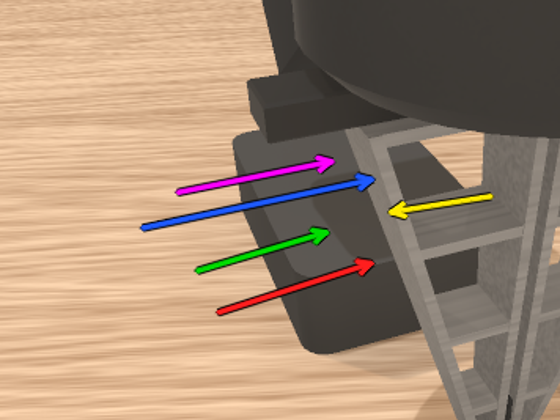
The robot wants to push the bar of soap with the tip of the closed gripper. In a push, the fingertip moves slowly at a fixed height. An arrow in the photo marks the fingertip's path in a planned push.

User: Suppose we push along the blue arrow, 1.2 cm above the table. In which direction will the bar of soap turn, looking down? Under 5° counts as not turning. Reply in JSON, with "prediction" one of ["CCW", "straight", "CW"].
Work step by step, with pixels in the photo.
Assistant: The push goes from (143, 227) to (371, 179).
In the photo, it goes mostly right.
The center of mass is at (352, 214). Projected to the push's height, it's at (352, 219).
The push's line passes above the center of mass.
Pushing right, above the center of mass, turns it clockwise.
Answer: {"prediction": "CW"}
